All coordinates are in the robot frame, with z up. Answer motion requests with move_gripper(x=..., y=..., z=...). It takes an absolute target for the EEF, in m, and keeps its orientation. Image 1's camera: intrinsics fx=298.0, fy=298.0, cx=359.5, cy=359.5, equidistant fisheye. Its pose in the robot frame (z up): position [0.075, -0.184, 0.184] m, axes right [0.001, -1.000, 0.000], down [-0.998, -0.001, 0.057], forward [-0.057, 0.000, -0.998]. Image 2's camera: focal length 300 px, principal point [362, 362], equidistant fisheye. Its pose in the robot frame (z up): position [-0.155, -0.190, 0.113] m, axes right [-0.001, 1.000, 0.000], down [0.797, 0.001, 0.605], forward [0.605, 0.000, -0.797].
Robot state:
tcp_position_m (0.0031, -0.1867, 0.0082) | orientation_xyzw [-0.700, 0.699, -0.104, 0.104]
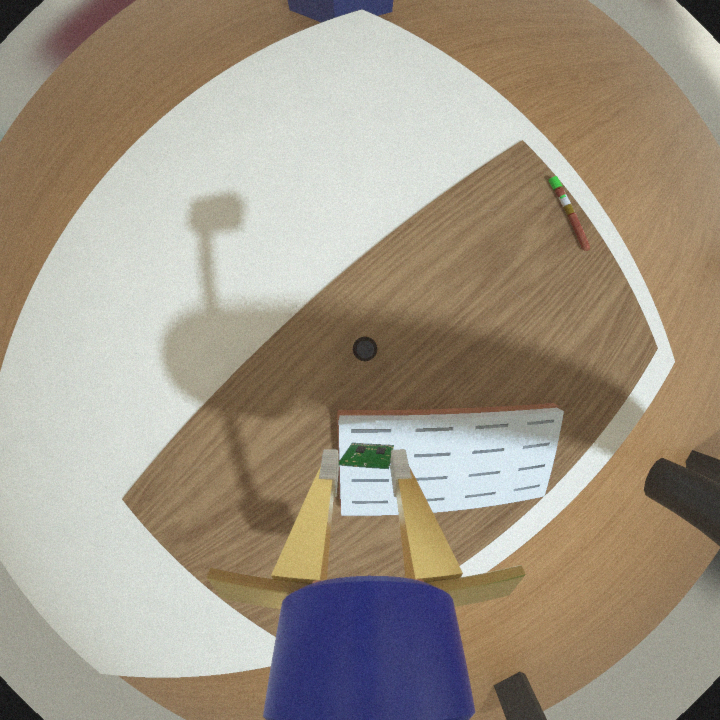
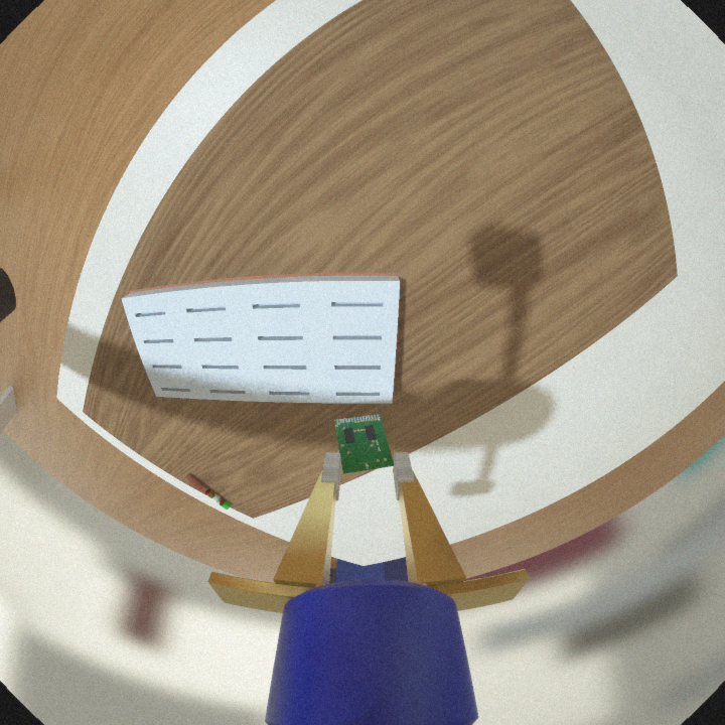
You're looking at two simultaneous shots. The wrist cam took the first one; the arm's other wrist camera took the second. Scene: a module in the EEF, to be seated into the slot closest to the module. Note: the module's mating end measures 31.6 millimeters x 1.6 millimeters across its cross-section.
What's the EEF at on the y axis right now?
-0.1867
